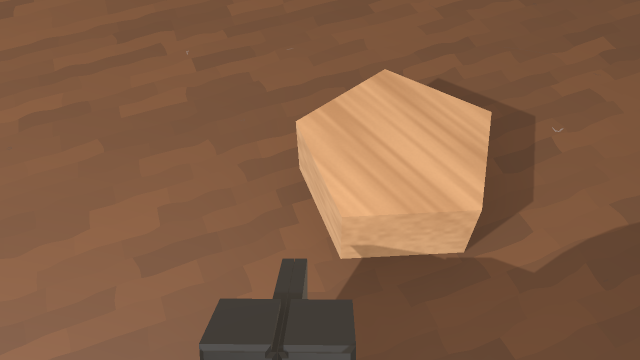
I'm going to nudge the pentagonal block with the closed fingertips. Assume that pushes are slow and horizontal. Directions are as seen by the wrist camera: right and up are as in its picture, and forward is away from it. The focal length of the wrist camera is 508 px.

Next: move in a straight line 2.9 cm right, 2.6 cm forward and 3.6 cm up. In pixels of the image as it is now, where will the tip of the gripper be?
(388, 164)

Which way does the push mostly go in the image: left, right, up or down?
up

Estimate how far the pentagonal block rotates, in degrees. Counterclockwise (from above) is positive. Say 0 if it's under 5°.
0

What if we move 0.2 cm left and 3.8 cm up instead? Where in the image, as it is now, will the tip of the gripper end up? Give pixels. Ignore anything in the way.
(290, 152)

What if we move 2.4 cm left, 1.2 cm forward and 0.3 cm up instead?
(217, 274)

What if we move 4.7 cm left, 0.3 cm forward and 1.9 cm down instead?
(127, 359)

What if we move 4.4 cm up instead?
(295, 132)

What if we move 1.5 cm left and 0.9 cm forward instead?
(246, 286)

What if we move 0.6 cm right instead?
(316, 294)
